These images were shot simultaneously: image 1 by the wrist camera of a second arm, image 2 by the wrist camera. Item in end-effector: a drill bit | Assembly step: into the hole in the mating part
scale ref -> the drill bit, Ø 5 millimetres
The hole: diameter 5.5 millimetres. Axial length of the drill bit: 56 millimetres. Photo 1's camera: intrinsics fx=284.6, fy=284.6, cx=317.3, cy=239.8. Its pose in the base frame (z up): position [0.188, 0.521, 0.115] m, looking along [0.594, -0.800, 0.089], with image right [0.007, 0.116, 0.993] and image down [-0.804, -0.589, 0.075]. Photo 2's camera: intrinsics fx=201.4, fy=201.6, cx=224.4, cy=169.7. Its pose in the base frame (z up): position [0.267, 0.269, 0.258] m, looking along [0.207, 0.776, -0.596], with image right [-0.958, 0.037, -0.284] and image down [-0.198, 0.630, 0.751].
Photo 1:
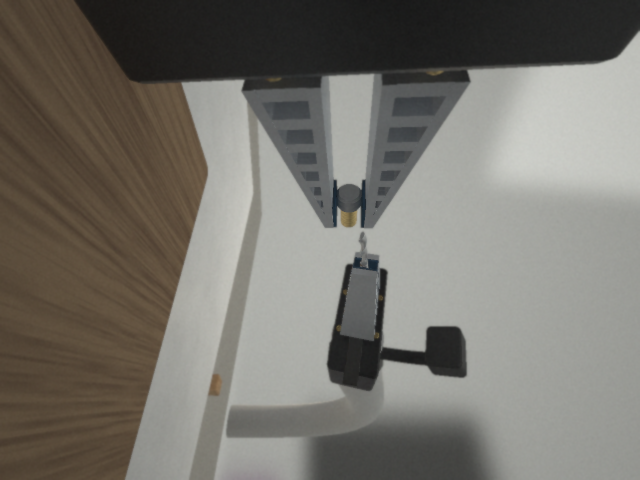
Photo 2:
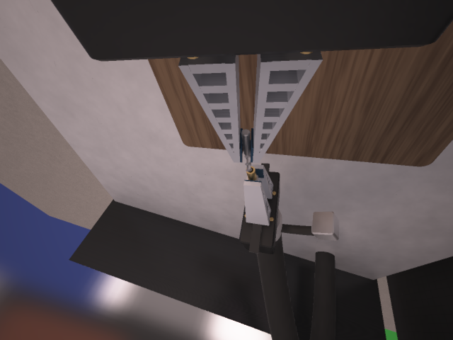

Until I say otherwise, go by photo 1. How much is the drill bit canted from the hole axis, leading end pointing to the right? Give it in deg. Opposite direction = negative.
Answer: -5.4

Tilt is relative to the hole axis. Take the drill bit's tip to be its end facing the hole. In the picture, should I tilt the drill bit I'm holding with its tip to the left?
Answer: No

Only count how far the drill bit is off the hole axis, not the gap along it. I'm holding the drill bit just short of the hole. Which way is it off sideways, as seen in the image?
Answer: Right.

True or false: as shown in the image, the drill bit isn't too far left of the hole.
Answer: True

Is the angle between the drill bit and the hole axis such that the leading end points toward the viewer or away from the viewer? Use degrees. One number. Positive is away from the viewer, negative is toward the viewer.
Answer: 6.3
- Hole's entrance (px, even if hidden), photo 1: (348, 220)
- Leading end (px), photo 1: (362, 235)
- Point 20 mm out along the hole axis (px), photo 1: (348, 239)
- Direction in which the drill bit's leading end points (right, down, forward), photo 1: [-0.17, -0.57, -0.81]
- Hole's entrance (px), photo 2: (250, 170)
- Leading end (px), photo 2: (248, 170)
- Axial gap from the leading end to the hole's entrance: 12.7 mm
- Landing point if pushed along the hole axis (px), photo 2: (250, 177)
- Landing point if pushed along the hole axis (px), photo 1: (363, 222)

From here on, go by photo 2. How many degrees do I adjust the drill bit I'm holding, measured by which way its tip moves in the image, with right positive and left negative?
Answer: 4.3°

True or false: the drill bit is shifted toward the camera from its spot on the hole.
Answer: True

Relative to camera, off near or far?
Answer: Near
